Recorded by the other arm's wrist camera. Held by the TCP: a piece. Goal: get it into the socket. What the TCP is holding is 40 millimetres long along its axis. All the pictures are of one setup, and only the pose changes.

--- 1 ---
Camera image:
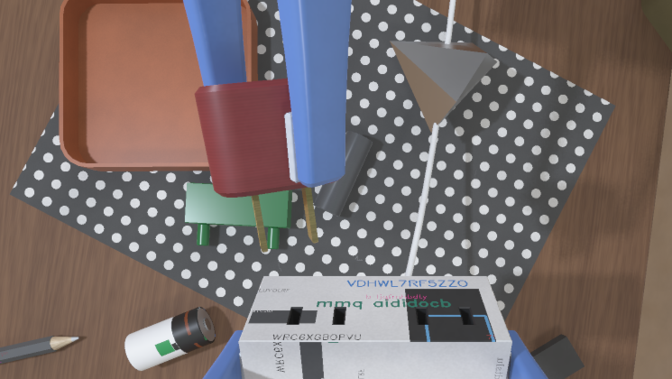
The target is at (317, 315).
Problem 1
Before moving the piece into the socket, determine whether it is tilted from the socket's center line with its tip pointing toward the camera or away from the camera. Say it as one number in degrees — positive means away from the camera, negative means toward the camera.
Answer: -11

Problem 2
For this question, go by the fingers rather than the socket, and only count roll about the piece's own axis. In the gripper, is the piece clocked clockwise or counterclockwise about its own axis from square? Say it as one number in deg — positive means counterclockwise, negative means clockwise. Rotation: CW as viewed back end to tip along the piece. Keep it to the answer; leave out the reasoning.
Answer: -22

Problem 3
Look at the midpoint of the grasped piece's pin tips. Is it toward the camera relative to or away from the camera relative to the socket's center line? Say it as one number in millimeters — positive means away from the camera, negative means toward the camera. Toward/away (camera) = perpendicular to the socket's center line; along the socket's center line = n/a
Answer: -1.6
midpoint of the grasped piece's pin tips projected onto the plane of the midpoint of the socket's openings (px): (296, 321)
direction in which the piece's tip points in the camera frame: [0.09, 0.95, 0.31]

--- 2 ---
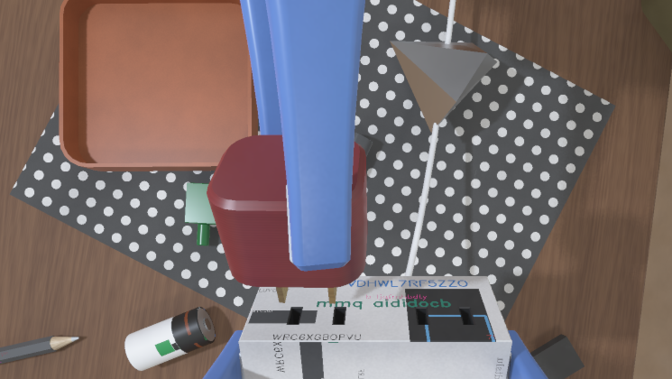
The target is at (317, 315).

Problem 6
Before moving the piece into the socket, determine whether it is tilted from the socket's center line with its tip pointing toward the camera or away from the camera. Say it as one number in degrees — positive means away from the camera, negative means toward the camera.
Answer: 14

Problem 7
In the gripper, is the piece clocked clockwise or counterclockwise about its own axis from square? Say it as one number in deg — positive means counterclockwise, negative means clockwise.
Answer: -21

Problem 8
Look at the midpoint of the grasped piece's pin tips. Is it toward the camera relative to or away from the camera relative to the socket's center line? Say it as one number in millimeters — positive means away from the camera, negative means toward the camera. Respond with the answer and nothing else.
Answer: -8.0
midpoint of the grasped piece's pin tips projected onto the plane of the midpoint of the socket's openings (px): (312, 334)
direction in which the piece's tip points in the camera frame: [0.00, 0.73, 0.68]

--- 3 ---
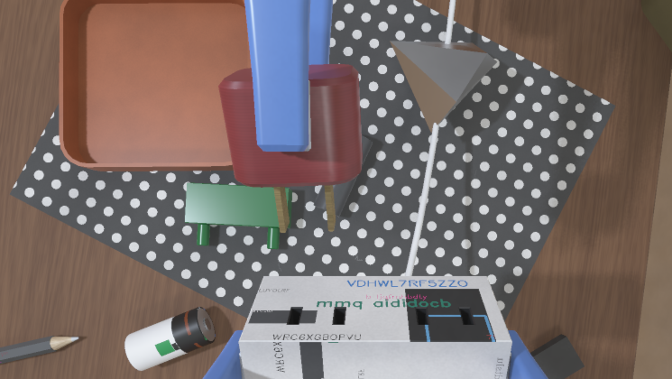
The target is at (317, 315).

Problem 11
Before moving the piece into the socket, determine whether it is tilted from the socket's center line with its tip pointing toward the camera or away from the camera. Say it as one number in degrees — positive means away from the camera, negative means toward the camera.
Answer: -1

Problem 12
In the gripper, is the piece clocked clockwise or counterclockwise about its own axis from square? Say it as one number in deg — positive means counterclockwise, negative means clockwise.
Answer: -1

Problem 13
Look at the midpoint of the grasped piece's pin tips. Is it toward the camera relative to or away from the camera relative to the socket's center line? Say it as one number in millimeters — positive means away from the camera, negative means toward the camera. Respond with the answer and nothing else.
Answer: 4.6
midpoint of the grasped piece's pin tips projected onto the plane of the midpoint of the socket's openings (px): (314, 306)
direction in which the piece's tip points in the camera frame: [0.03, 0.89, 0.46]

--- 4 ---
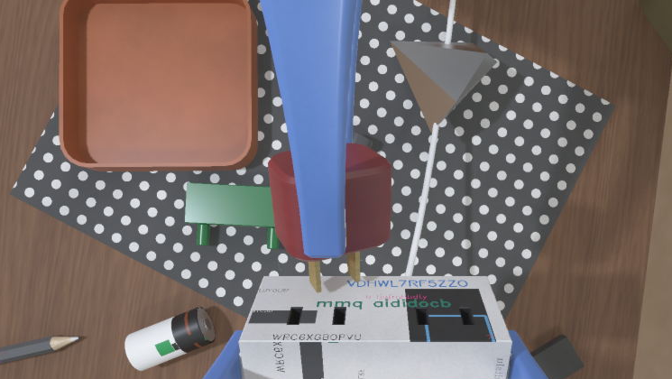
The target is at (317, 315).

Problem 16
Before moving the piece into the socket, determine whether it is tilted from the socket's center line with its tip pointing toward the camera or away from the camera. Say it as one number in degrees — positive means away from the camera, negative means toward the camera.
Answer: 0

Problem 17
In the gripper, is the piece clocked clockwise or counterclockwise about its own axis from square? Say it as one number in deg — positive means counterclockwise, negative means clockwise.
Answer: 26

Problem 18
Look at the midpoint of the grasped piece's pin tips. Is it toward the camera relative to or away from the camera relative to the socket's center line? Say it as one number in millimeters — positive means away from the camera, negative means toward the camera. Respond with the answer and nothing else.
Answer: 12.8
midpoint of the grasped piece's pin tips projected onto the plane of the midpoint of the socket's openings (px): (335, 288)
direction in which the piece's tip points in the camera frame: [0.00, 0.88, 0.47]
